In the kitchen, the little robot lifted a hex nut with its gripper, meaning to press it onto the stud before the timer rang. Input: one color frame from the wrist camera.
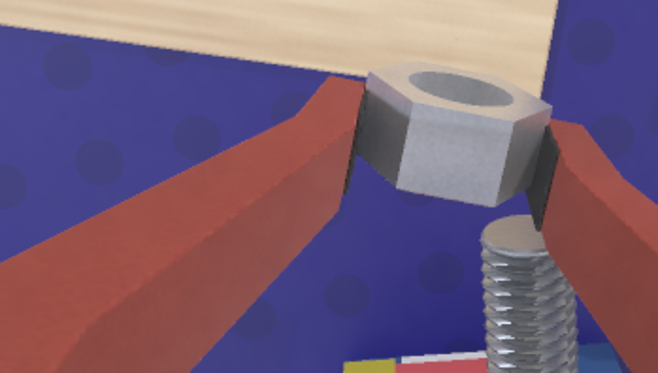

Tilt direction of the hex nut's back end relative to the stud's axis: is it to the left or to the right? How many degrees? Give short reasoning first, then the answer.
Leading end at [443, 168]
10 mm back along its center line: [456, 110]
If it were straight, that would be at [440, 108]
The difference has a component of 16.1 px to the right
At about 6.32 px/mm, that's 16.1 / 6.32 = 2.5 mm
Its back end leans asin(2.5 / 10) = 14° that way, so its leading end points to the left
So: right, 14°

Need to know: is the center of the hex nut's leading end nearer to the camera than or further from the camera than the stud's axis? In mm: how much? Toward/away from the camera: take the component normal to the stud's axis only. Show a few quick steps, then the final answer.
Leading end at [443, 168], stud at [527, 231]
Gap along the axis ≈ 12.9 mm
Pushed straight on, it lands at [448, 244]
Its miss has a component of 9.8 px nearer to the camera
Scale that way ≈ 2.51 px/mm
Offset = 9.8 / 2.51 = 3.9 mm
So: nearer, 3.9 mm

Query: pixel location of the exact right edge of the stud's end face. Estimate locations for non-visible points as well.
[570, 229]

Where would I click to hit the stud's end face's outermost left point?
[483, 233]
